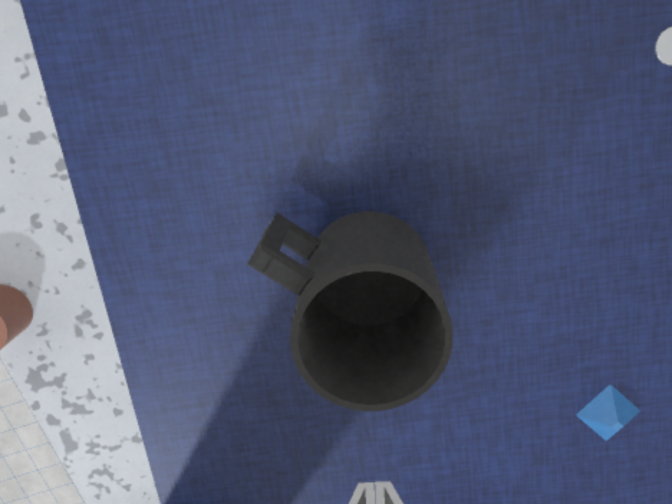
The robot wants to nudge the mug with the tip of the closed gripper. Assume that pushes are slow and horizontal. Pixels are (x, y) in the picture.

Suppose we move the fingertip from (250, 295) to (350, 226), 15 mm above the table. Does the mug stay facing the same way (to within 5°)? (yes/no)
no
